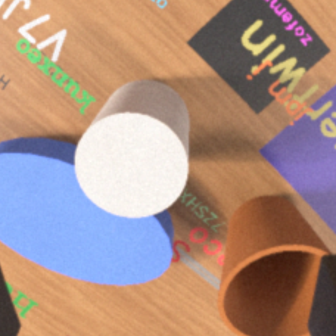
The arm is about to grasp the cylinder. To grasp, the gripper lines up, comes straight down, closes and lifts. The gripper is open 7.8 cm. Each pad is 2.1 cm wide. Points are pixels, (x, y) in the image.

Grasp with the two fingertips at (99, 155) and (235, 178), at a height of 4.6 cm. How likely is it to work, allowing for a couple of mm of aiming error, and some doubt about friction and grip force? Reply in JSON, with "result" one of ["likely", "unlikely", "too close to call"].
{"result": "unlikely"}
